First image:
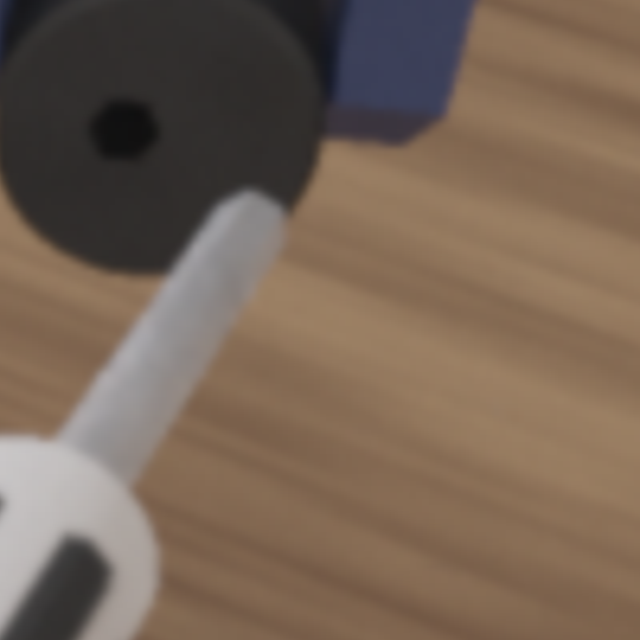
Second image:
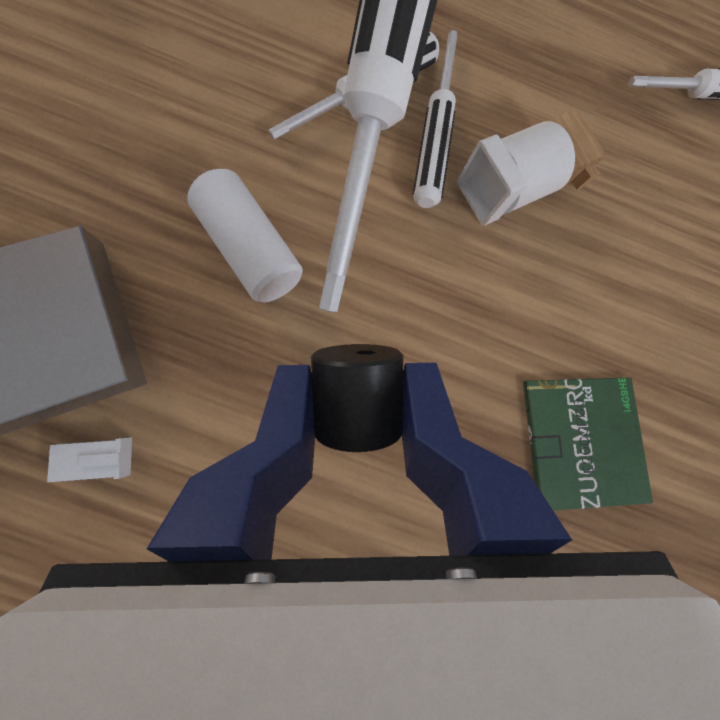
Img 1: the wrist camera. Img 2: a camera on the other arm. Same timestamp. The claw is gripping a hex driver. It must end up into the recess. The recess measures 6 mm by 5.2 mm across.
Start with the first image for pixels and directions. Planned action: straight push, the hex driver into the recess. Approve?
Not yet. Tilt the hex driver's tail end 15° right and 6° farther from the camera, pivoting on its tip. Twist it 20° counterclockwise, as seen from its tail end. Shift the hex driver 10 mm left and 1 mm closer to the camera. Then push it straight in.
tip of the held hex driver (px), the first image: [252, 224]
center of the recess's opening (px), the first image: [123, 130]
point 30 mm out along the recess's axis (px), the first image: [99, 339]
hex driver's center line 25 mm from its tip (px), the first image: [153, 372]
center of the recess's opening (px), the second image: [365, 352]
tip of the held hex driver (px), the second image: [327, 310]
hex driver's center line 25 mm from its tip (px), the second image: [349, 214]
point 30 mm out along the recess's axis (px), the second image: [364, 240]
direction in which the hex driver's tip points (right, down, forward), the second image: [-0.25, 0.92, 0.30]
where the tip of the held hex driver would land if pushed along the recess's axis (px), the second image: [329, 353]
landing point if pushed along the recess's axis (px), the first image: [254, 145]
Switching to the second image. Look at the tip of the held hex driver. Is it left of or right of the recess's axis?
left
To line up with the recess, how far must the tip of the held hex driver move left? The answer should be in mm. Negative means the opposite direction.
-10
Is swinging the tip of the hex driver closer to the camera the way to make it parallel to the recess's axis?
yes
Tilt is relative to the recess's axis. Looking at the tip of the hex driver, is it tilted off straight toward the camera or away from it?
Away
